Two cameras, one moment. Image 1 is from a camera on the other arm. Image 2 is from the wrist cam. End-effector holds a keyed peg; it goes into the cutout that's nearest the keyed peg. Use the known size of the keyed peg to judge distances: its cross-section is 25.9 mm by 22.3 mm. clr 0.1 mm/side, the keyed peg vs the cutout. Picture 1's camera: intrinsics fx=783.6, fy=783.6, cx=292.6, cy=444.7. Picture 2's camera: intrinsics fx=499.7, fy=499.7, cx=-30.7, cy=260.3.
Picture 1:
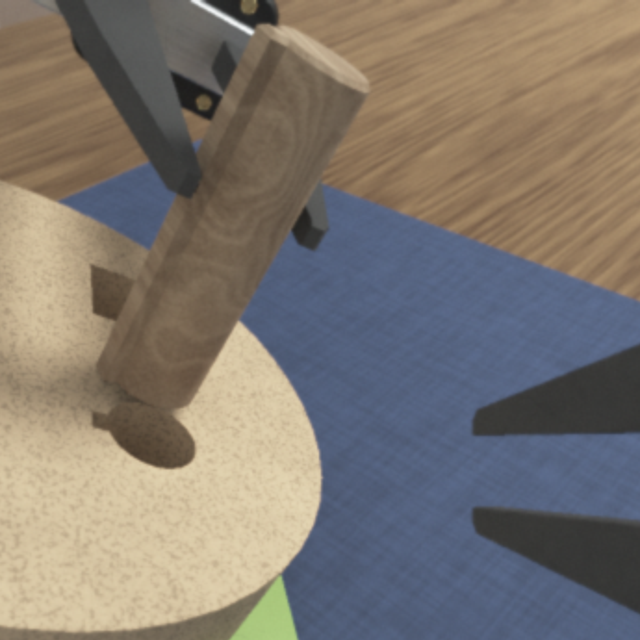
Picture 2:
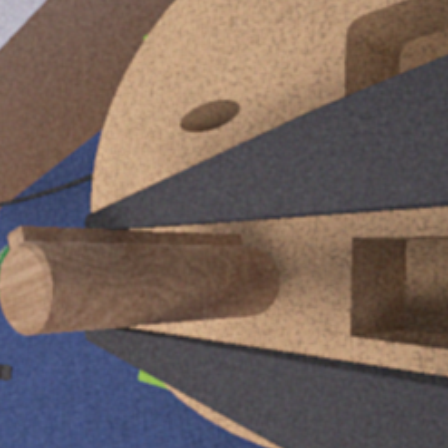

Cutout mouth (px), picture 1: (152, 434)
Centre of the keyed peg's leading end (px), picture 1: (151, 382)
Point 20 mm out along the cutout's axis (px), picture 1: (188, 371)
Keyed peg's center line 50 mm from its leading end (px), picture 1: (242, 210)
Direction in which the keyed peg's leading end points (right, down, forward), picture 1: [-0.49, 0.70, 0.51]
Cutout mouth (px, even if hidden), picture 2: (205, 278)
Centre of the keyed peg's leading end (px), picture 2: (246, 281)
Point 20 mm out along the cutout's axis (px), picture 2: (165, 279)
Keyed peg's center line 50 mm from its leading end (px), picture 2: (129, 284)
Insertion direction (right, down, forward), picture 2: [0.89, 0.00, 0.46]
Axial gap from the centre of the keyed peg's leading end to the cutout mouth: 2.9 mm
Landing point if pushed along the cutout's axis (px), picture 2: (252, 281)
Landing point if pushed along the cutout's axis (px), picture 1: (146, 390)
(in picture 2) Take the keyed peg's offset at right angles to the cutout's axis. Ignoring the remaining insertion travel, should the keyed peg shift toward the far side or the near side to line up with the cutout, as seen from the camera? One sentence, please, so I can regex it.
It should shift toward the far side.
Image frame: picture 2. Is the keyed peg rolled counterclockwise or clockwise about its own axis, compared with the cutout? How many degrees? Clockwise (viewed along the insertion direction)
Counterclockwise, 17°
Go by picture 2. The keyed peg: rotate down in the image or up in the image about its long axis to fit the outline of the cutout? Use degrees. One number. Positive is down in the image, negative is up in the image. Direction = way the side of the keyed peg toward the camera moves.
17
